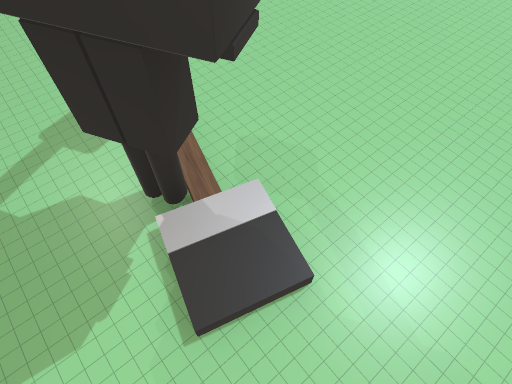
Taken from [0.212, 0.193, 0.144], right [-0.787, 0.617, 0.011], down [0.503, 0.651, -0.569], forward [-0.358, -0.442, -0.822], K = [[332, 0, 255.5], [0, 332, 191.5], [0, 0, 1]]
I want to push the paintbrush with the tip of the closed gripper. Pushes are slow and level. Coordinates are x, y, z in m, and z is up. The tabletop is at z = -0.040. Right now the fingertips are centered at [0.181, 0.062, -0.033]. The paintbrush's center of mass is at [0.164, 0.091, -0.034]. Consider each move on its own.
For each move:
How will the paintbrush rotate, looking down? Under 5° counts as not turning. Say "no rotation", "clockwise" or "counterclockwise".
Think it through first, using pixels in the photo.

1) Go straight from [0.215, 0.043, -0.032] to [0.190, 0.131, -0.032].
Center of mass: [212, 208]
Path: [103, 198] to [214, 280]
Looking along the push, its line passes 0.036 m right of the center of mass.
Pushing on the right turns it counterclockwise.
Answer: counterclockwise

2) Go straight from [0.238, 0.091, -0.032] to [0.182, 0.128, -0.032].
Center of mass: [212, 208]
Path: [98, 278] to [222, 268]
Looking along the push, its line passes 0.041 m right of the center of mass.
Pushing on the right turns it counterclockwise.
Answer: counterclockwise

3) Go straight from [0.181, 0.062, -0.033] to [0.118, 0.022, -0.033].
Center of mass: [212, 208]
Path: [165, 190] to [212, 116]
Looking along the push, its line passes 0.033 m left of the center of mass.
Pushing on the left turns it clockwise.
Answer: clockwise

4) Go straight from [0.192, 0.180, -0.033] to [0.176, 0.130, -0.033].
Center of mass: [212, 208]
Path: [267, 363] to [233, 265]
The line of the push goes through the center of mass.
That leaves almost no lever to turn it.
Answer: no rotation

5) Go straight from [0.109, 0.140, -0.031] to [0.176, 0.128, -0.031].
Center of mass: [212, 208]
Path: [331, 213] to [232, 261]
Looking along the push, its line passes 0.039 m left of the center of mass.
Pushing on the left turns it clockwise.
Answer: clockwise

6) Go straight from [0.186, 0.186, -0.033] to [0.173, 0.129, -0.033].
Center of mass: [212, 208]
Path: [286, 365] to [237, 261]
The line of the push goes through the center of mass.
That leaves almost no lever to turn it.
Answer: no rotation
